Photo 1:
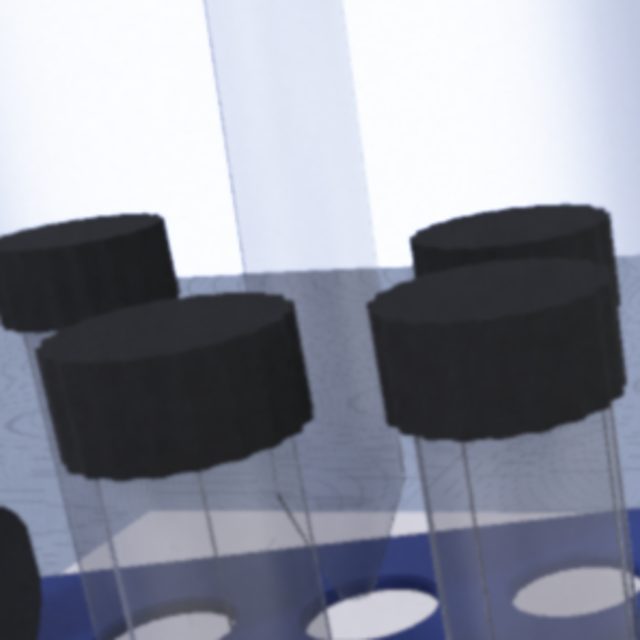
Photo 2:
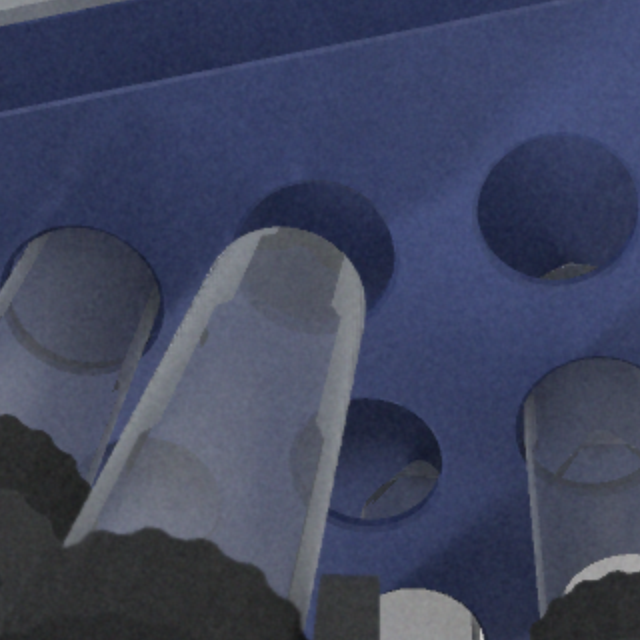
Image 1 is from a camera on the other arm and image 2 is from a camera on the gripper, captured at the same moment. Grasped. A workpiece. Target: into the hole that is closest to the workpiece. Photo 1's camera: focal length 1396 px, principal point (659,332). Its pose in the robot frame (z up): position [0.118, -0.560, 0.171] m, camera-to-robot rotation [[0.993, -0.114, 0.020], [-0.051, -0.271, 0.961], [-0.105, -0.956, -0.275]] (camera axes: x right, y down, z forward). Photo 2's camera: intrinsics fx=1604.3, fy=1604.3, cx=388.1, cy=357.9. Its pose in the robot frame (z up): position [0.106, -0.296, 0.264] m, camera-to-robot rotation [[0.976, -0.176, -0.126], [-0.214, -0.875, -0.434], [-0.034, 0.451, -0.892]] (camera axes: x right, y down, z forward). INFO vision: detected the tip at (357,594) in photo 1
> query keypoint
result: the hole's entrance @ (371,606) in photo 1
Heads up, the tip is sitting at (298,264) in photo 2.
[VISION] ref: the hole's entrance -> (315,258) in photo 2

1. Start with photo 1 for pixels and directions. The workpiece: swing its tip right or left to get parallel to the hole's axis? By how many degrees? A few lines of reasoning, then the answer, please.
Tip at (357,594)
50 mm back along its center line: (310,260)
If it were straight, that would be at (297,268)
The difference has a component of 13.8 px right
At about 7.34 px/mm, that's 13.8 / 7.34 = 1.9 mm
Its rear end leans asin(1.9 / 50) = 2° that way, so its tip points left
Answer: right, 2 degrees
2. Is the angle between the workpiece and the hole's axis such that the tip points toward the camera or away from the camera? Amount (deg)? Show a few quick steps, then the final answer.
If it were straight, the workpiece would be seen about 65° from end-on
It's seen about 72° from end-on
Its rear end leans 72 - 65 = 7° away from the camera, so its tip points toward the camera
Answer: toward, 7 degrees
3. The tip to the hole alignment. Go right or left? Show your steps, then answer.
Tip at (357,594), hole at (371,606)
Gap along the axis ≈ 1.9 mm
Pushed straight in, it lands at (359,606)
Its miss has a component of 11.9 px left
Scale that way ≈ 6.95 px/mm
Offset = 11.9 / 6.95 = 1.7 mm
Answer: right
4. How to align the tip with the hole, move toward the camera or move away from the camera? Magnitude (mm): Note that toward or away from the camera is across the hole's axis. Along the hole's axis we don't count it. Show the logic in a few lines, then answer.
Photo 1: tip at (357,594), hole at (371,606)
Photo 2: tip at (298,264), hole at (315,258)
Let g be the gap along the axis, d the offset away from photo 1's camera, and s the offset to the right in photo 1
s ≈ -1.7 mm
In photo 1 it looks 2.1 mm out along the axis: 0.91 g + 0.42 d = 2.1
In photo 2 it looks 1.0 mm out along the axis: 0.4 g - 0.74 d - 0.54 s = 1.0
Solving: g = 1.9 mm, d = 0.9 mm
Answer: toward, 0.9 mm
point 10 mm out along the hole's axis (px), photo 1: (360,544)
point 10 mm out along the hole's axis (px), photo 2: (309,292)
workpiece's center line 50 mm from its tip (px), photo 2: (245,415)
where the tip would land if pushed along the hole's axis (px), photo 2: (300,258)
